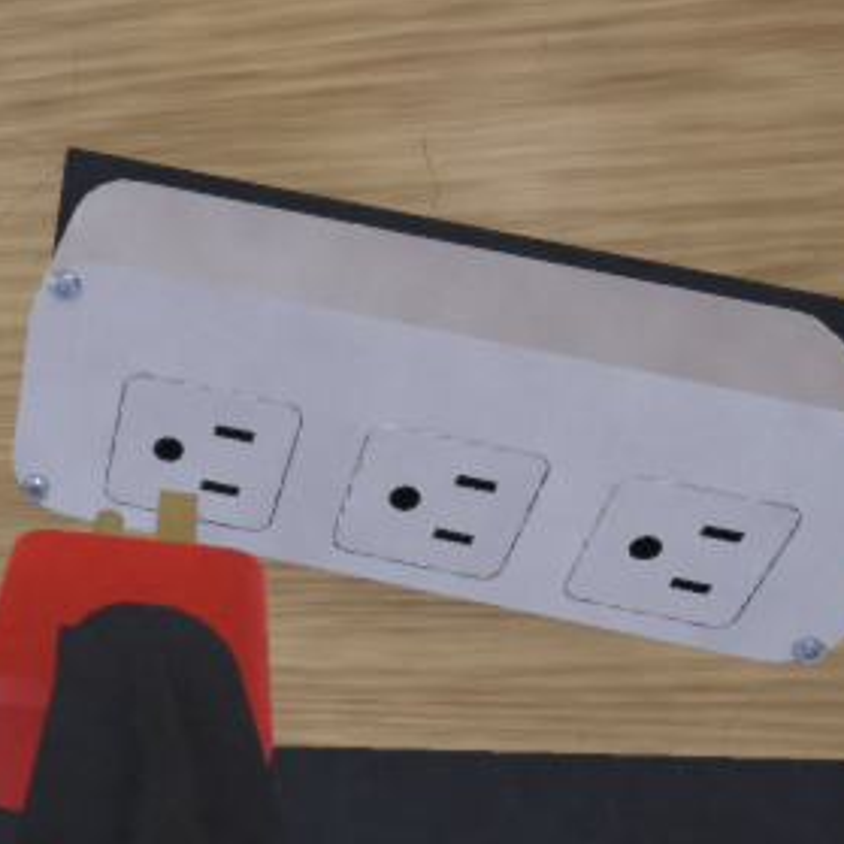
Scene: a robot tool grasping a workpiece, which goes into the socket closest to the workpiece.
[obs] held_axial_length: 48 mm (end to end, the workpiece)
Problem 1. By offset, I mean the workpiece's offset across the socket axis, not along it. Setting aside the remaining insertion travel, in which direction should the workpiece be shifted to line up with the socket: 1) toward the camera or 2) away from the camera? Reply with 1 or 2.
2
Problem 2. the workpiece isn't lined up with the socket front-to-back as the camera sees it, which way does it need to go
back, away from the camera
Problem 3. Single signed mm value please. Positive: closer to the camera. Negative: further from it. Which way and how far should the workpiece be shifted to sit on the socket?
-1.3
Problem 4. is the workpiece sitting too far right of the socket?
no
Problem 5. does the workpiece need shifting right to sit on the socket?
yes
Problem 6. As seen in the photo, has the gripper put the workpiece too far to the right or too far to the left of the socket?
It has put it too far to the left.
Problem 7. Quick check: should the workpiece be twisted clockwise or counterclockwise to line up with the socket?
clockwise
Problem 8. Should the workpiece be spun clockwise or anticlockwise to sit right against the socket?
clockwise
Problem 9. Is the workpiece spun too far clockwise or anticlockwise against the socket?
anticlockwise
